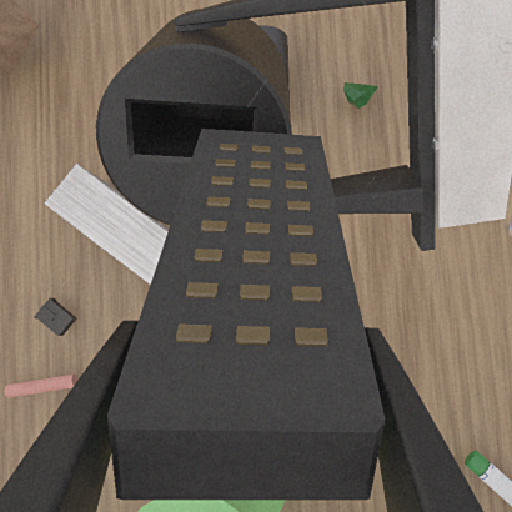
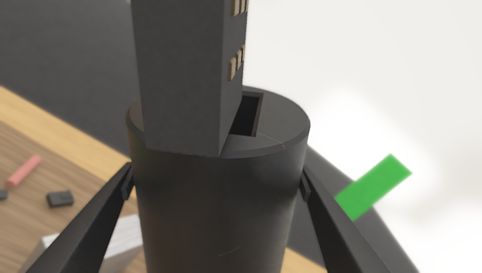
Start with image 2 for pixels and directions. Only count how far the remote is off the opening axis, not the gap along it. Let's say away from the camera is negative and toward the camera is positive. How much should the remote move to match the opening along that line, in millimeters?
-20 mm
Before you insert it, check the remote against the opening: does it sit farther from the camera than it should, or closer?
Closer
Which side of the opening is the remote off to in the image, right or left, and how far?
Left, 8 mm
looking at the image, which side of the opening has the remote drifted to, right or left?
left
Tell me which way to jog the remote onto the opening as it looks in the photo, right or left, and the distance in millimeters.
Right, 8 millimeters
